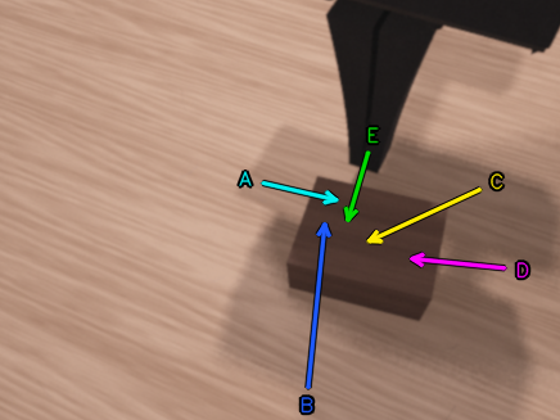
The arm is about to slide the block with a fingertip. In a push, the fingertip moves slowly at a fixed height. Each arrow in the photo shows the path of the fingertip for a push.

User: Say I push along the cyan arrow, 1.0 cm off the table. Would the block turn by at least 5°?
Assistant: Yes

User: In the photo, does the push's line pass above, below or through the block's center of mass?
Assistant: Above it

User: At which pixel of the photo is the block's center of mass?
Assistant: (367, 247)

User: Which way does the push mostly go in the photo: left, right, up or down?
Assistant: right

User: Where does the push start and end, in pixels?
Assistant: From (263, 183) to (335, 199)
